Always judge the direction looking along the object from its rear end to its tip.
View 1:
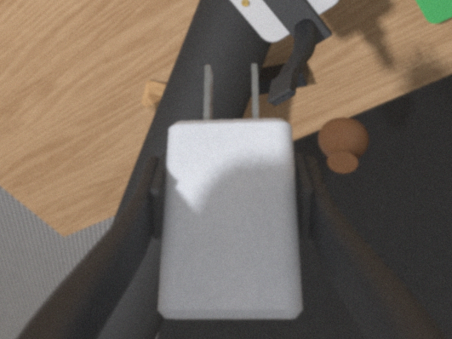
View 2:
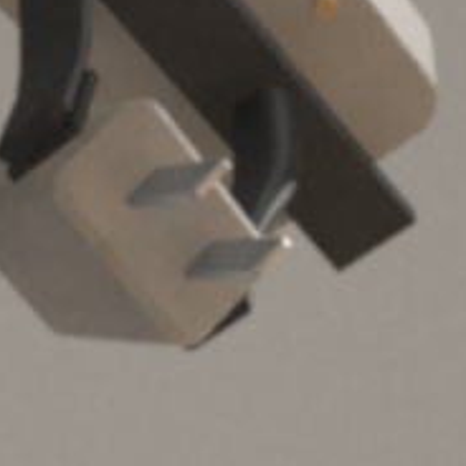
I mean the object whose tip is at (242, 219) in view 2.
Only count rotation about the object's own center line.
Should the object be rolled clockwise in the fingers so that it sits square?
yes
